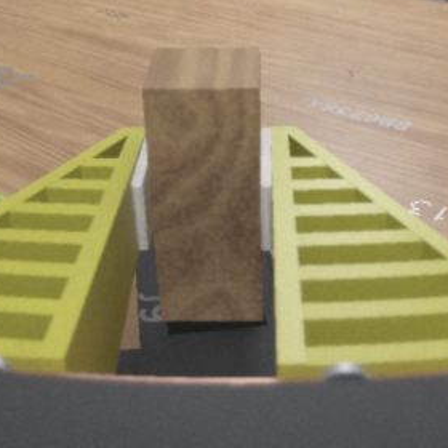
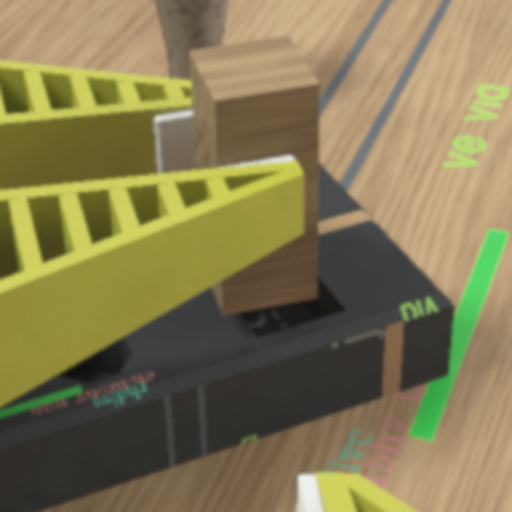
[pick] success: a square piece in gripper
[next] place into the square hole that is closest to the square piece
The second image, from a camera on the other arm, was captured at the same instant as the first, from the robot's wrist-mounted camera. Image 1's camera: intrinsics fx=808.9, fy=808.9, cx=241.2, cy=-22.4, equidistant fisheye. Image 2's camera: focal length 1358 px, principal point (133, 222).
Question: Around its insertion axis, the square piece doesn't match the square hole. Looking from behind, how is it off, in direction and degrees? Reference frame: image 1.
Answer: Clockwise by 10°

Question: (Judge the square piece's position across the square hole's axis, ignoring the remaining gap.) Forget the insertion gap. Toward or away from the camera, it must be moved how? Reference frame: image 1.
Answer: Away from the camera

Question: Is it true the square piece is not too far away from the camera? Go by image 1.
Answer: Yes
